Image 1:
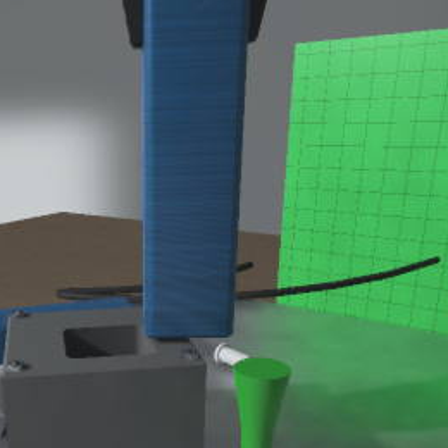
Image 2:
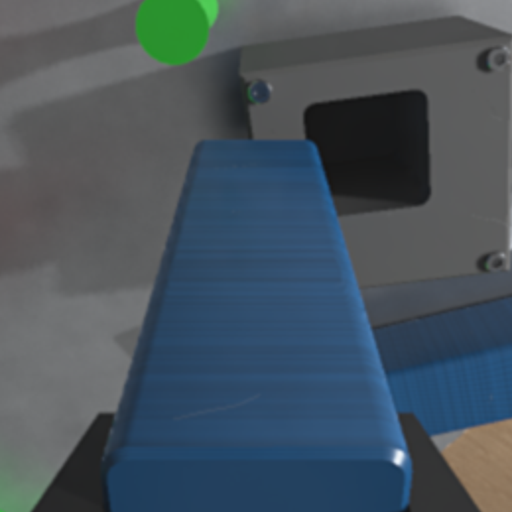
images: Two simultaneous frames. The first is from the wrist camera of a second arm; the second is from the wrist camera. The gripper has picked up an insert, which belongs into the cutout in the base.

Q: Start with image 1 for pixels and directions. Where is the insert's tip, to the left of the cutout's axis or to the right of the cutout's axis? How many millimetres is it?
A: Right, 34 mm
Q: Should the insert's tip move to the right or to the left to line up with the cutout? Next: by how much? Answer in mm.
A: Left, 34 mm
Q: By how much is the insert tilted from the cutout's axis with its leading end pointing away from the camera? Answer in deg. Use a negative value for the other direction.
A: 0
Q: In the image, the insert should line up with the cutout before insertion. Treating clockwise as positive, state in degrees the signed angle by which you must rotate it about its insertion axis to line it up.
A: -8°
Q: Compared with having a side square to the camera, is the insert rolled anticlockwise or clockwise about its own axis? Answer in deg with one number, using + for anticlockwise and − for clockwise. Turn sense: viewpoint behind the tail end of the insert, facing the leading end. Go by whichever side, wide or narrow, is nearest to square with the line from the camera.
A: 6
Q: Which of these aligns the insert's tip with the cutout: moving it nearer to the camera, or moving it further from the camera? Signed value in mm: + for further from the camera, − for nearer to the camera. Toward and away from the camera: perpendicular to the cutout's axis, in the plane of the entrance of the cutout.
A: -14
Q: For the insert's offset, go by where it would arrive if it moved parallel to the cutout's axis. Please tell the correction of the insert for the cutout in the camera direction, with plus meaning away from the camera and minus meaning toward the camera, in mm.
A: -14 mm
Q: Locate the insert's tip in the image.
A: (185, 324)
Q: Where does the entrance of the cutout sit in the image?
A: (107, 340)
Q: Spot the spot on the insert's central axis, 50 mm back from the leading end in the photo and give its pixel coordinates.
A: (188, 211)
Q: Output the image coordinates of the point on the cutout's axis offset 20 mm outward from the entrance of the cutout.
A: (106, 295)
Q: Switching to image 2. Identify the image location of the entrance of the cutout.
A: (368, 156)
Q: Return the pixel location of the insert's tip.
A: (255, 196)
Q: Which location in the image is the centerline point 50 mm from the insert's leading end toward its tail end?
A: (255, 269)
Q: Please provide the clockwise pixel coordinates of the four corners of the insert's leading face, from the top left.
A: (196, 142), (313, 141), (309, 247), (200, 247)
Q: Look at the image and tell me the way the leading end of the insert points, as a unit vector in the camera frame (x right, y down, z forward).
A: [0.00, -0.41, 0.91]
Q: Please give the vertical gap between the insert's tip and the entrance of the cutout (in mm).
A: 2 mm
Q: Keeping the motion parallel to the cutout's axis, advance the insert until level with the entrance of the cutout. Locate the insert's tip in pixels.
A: (255, 193)
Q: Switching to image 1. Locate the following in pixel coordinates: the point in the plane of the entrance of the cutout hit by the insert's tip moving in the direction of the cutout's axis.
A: (185, 329)
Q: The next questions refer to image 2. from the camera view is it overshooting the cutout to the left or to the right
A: to the left
